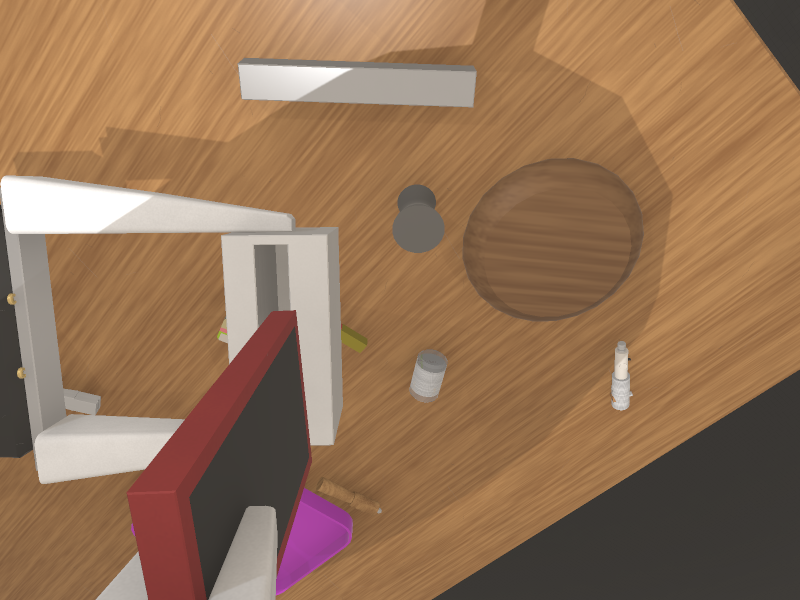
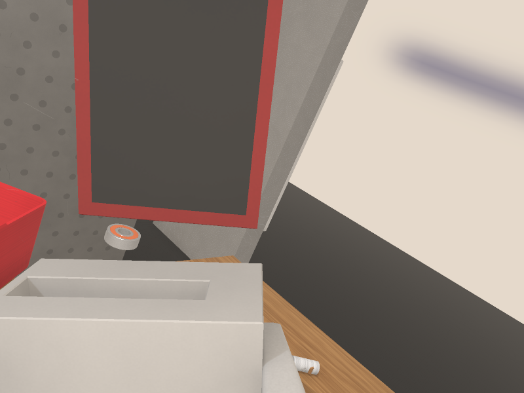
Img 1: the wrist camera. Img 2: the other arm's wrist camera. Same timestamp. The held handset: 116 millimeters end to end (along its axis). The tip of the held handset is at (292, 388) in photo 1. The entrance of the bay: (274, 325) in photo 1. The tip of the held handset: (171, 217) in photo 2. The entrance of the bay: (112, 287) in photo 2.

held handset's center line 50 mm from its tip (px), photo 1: (260, 456)
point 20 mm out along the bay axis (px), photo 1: (263, 337)
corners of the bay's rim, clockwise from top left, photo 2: (4, 295), (27, 276), (209, 280), (204, 299)
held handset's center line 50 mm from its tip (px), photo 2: (178, 75)
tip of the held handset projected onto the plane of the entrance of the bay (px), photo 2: (173, 274)
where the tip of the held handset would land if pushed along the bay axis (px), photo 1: (301, 370)
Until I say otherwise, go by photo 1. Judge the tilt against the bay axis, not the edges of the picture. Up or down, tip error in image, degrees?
Up 5°
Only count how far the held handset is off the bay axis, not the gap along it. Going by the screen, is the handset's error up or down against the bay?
The error is down on the screen.
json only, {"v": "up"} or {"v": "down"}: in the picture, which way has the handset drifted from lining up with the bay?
{"v": "down"}
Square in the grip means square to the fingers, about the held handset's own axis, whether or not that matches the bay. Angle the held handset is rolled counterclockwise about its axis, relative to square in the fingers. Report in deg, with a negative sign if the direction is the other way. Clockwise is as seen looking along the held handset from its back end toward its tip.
3
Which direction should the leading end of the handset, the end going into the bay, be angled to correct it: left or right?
left
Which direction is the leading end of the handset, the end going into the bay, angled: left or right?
right
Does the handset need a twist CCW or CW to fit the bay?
It needs a 3° twist CW.
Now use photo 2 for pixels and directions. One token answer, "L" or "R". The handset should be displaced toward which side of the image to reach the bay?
L
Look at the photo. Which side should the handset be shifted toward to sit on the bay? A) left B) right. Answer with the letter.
A
